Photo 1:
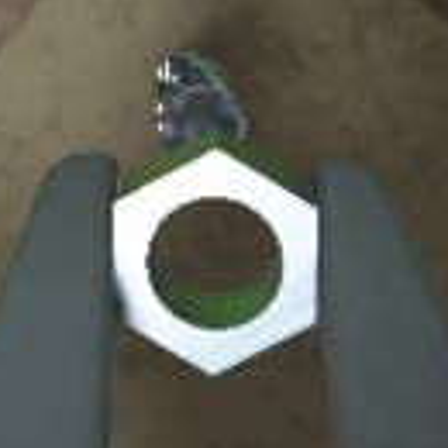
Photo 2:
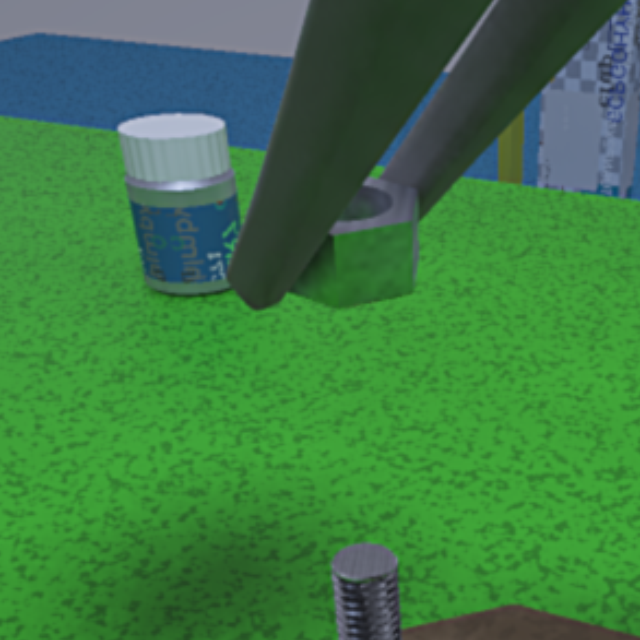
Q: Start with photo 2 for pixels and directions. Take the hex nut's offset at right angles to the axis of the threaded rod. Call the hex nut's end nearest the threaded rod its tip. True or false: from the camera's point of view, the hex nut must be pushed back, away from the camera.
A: True
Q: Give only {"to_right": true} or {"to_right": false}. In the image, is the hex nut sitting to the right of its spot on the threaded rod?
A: {"to_right": true}
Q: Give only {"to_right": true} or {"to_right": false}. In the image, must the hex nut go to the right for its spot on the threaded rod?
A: {"to_right": false}
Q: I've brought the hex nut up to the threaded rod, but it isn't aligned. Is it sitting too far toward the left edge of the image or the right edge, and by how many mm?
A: The right edge, 0.7 mm
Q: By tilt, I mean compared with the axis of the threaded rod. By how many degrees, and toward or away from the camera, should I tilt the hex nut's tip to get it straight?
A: 5 degrees, toward the camera.
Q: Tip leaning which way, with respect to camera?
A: Away from the camera.
